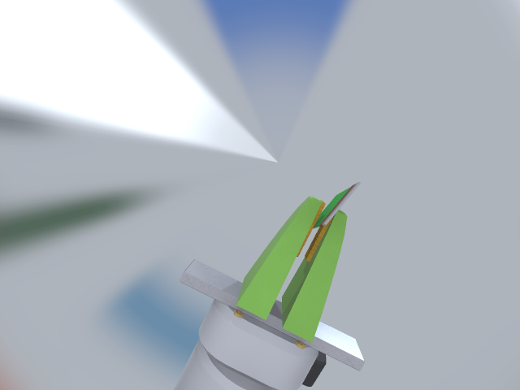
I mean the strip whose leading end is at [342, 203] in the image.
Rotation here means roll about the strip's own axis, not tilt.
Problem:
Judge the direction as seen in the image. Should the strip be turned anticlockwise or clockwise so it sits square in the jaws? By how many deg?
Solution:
15 degrees anticlockwise
